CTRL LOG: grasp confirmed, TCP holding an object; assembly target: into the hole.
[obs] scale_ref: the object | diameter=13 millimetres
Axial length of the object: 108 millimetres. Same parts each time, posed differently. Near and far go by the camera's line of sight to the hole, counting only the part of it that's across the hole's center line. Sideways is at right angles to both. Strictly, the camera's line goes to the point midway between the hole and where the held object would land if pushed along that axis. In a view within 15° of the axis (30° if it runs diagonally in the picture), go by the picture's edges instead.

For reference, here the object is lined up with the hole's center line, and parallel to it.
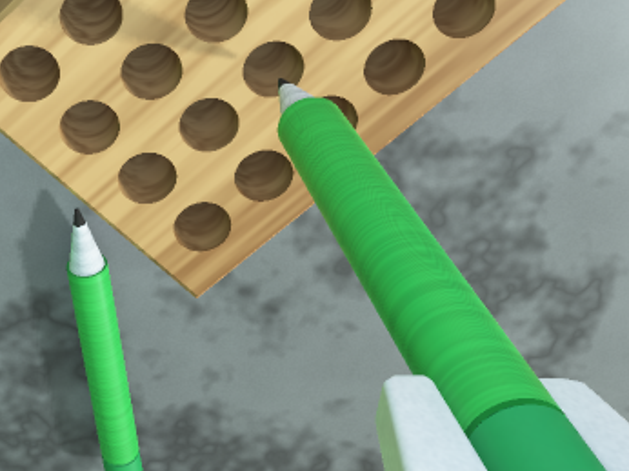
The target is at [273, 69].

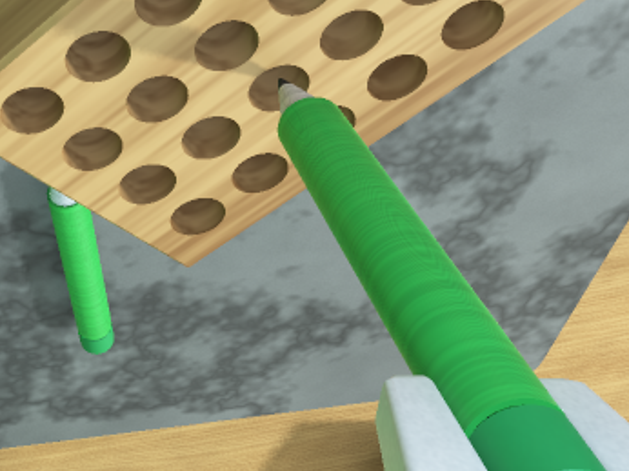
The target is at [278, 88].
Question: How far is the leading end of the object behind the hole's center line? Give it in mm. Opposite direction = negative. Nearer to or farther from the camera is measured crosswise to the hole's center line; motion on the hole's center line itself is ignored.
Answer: -2.4
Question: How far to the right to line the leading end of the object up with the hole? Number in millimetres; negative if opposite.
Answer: -1.1

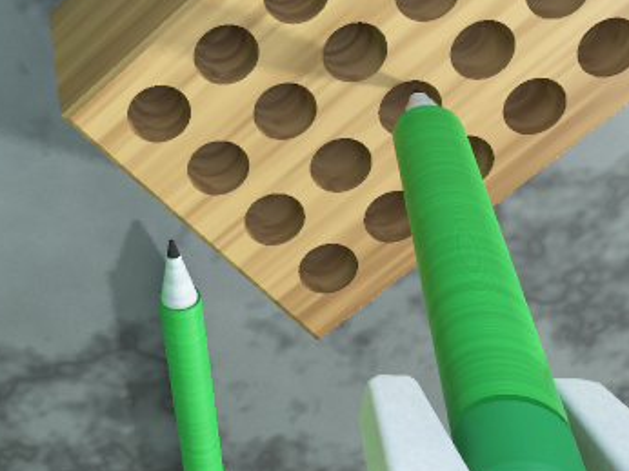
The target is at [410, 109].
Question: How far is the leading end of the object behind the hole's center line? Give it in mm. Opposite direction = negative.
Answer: -3.0
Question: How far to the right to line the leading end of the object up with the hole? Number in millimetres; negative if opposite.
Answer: -3.5

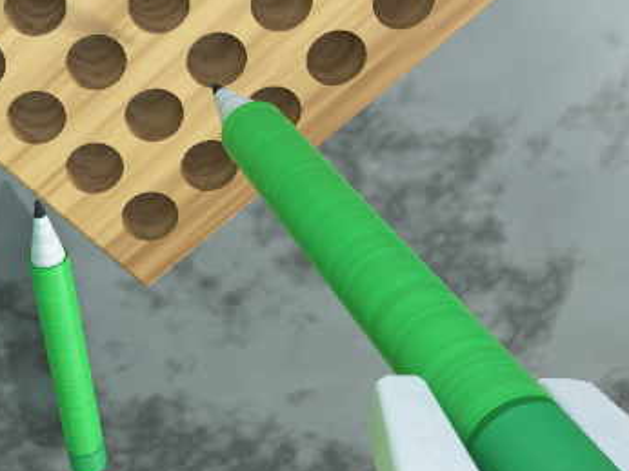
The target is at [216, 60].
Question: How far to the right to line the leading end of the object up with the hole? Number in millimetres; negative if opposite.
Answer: +2.9

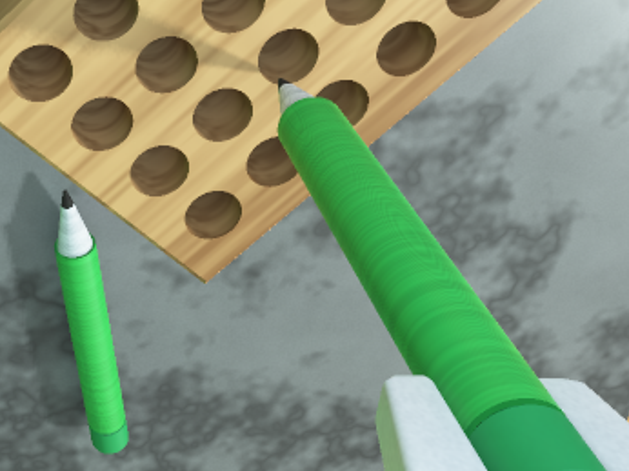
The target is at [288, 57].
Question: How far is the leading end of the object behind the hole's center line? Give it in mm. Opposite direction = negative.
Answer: +2.0
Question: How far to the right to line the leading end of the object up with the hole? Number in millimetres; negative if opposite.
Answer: +4.5

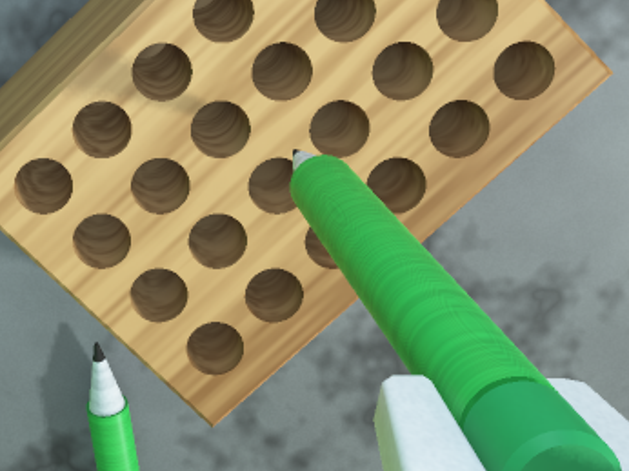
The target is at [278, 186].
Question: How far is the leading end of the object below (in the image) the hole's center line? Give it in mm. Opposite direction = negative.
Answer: -11.0
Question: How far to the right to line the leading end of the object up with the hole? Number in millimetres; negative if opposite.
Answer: -1.4
